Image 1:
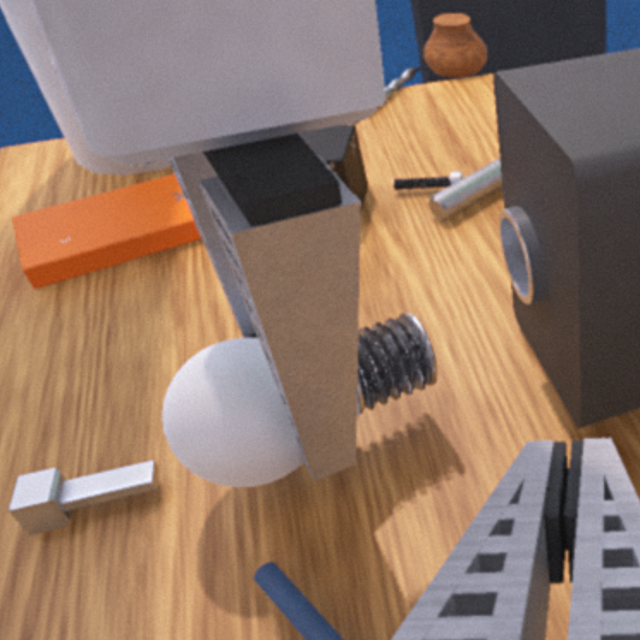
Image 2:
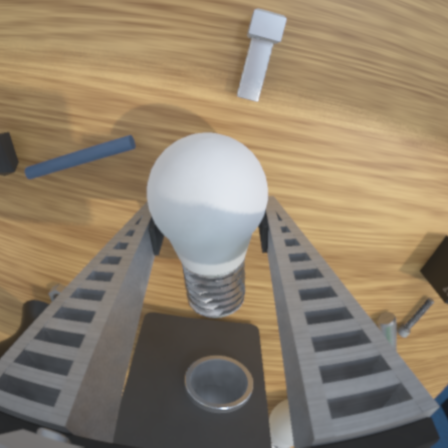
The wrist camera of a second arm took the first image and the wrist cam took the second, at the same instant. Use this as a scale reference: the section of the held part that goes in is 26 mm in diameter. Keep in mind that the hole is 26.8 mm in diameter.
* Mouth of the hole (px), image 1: [514, 257]
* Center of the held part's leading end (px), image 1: [421, 348]
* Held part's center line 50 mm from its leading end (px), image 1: [261, 407]
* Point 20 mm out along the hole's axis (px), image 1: [454, 272]
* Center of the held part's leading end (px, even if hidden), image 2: [216, 297]
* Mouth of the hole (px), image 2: [219, 380]
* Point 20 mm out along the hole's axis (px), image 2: [225, 356]
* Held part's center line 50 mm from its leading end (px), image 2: [208, 201]
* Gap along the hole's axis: 35.4 mm
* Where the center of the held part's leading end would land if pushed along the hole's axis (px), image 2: [207, 345]
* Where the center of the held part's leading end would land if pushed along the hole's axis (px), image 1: [525, 319]
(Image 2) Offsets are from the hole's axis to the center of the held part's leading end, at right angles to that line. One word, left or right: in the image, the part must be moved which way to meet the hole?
right
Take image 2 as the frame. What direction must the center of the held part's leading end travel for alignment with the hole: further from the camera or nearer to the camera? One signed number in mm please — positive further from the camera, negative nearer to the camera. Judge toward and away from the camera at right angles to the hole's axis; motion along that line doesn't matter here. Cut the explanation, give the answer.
-20.6
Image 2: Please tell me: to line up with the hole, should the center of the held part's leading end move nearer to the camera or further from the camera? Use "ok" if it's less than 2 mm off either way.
Nearer
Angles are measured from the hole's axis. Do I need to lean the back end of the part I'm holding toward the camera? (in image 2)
No.
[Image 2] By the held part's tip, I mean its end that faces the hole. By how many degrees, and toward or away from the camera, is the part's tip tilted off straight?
6 degrees, away from the camera.
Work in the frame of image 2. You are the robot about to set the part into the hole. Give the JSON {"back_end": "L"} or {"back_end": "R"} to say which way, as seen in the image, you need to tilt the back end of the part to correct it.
{"back_end": "R"}
